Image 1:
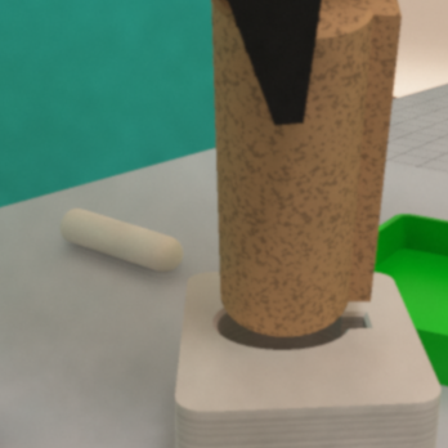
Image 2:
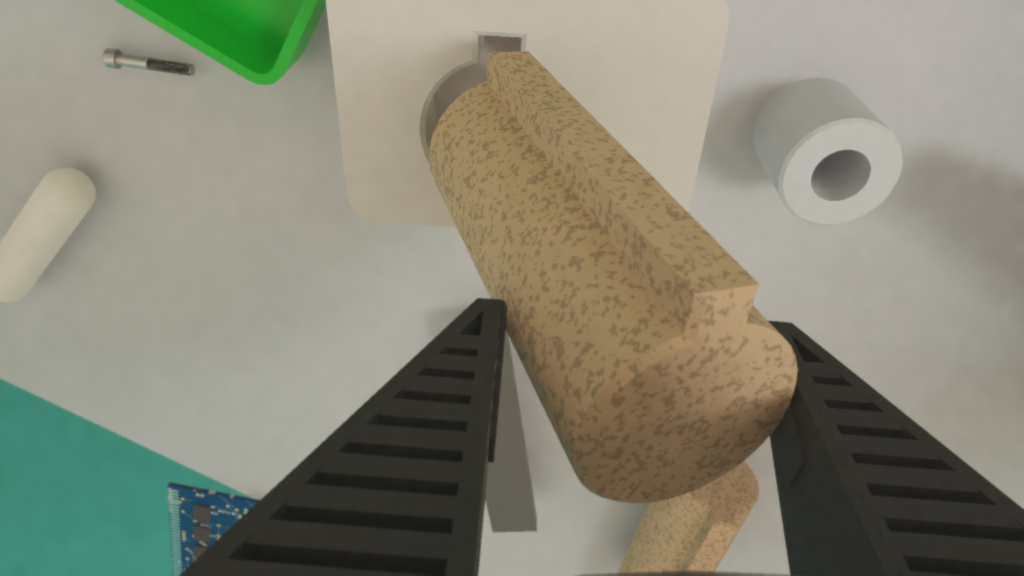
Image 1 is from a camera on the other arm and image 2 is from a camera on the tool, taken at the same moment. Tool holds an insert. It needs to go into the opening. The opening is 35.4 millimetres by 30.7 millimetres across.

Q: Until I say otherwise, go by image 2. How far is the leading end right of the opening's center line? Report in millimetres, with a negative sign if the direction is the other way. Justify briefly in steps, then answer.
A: Leading end at (500, 148), opening at (496, 135)
Gap along the axis ≈ 7.5 mm
Pushed straight in, it lands at (503, 133)
Its miss has a component of 6.4 px right
Scale that way ≈ 4.76 px/mm
Offset = 6.4 / 4.76 = 1.3 mm
So: 1.3
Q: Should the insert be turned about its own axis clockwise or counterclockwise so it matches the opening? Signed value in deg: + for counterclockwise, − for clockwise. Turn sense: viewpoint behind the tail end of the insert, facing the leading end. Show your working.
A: Across its leading end, its midline runs from (433, 154) to (565, 143)
Matched to the opening, that would run from (433, 155) to (565, 142)
So it's rolled about 1° clockwise
So: 1
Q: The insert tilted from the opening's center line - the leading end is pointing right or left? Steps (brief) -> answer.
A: Leading end at (500, 148)
50 mm back along its center line: (600, 294)
If it were straight, that would be at (478, 293)
The difference has a component of 122.1 px right
At about 6.81 px/mm, that's 122.1 / 6.81 = 17.9 mm
Its tail end leans asin(17.9 / 50) = 21° that way, so its leading end points left
So: left
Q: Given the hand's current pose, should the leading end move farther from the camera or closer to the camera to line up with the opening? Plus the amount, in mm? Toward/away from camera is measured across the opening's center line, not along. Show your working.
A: Image 2: leading end at (500, 148), opening at (496, 135)
Image 1: leading end at (285, 294), opening at (283, 320)
Let g be the gap along the axis, d the offset away from image 2's camera, and s the offset to the right in image 2
s ≈ 1.3 mm
In image 2 it looks 2.4 mm out along the axis: 0.4 g + 0.92 d - 0.01 s = 2.4
In image 1 it looks 6.3 mm out along the axis: 0.91 g + 0.02 d - 0.4 s = 6.3
Solving: g = 7.5 mm, d = -0.6 mm
So: 0.6 mm farther
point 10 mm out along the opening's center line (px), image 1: (284, 282)
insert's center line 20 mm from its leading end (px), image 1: (287, 229)
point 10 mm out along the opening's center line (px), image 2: (493, 155)
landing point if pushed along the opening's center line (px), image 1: (285, 323)
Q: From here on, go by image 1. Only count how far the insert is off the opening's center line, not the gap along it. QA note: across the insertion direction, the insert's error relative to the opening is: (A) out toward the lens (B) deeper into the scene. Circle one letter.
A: A
